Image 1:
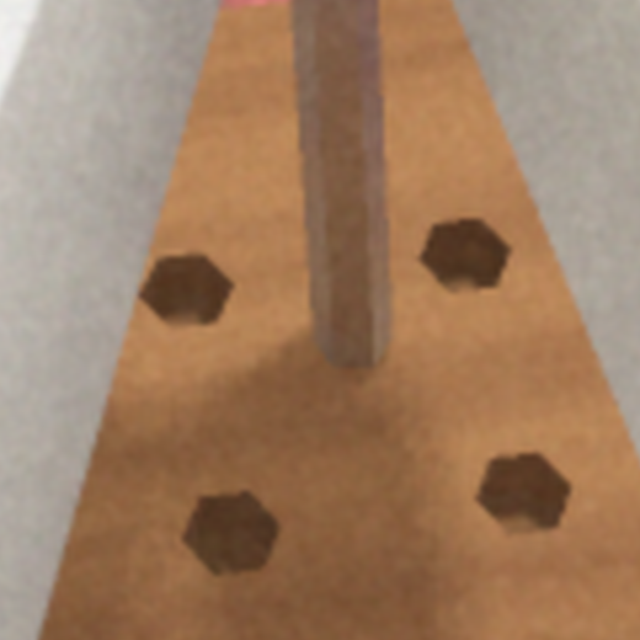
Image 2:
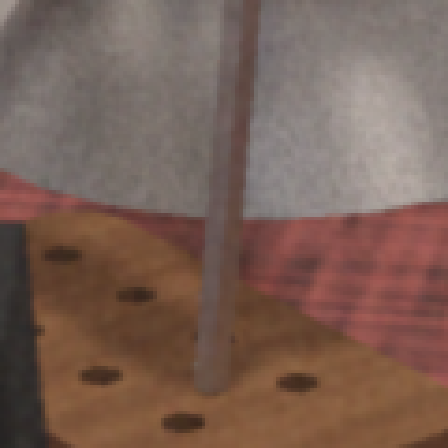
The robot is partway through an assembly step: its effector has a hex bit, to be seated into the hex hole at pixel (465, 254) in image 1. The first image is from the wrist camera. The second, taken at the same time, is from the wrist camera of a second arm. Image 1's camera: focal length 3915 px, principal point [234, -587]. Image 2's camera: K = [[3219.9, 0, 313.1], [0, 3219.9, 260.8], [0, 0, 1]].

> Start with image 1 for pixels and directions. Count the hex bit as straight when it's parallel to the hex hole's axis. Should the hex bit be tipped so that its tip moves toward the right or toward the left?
Its tip should move toward the left.
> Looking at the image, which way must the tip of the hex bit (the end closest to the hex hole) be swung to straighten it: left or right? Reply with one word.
left
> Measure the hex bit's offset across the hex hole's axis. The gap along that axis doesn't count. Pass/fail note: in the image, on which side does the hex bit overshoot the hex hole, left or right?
Left
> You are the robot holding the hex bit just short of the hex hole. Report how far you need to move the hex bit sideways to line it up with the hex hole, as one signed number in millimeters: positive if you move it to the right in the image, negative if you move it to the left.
+5.2 mm
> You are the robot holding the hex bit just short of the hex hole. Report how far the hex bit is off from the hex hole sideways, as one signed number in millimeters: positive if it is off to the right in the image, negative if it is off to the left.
-5.2 mm
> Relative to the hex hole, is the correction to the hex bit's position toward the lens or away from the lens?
Away from the lens
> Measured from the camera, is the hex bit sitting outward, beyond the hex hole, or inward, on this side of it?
Inward
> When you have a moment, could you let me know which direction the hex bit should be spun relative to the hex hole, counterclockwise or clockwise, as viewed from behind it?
Counterclockwise
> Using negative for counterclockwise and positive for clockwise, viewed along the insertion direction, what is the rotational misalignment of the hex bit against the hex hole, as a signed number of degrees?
+8°
